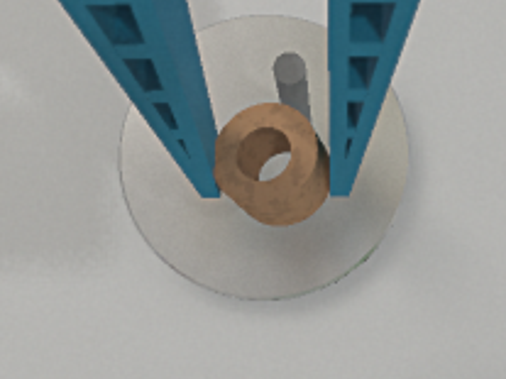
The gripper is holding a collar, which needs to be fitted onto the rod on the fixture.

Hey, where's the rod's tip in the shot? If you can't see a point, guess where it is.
x=289, y=68
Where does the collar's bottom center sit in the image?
x=284, y=177
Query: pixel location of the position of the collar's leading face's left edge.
x=236, y=191
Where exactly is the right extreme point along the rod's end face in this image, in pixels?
x=305, y=64
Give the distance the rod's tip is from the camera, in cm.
18.9 cm
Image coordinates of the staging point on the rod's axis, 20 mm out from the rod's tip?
x=284, y=34
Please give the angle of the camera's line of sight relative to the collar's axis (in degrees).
27 degrees
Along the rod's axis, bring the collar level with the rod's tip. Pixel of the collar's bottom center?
x=287, y=190
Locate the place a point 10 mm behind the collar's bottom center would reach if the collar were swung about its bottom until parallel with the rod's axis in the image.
x=280, y=167
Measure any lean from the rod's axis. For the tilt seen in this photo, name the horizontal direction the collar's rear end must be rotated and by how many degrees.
Right, 11°
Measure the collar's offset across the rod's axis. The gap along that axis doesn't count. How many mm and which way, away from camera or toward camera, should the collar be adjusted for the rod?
29.3 mm away from the camera.
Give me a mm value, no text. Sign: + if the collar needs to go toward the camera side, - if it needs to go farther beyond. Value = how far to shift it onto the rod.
-29.3
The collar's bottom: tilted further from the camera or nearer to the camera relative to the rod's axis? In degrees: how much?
nearer, 11 degrees
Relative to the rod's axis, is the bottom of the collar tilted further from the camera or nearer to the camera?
nearer
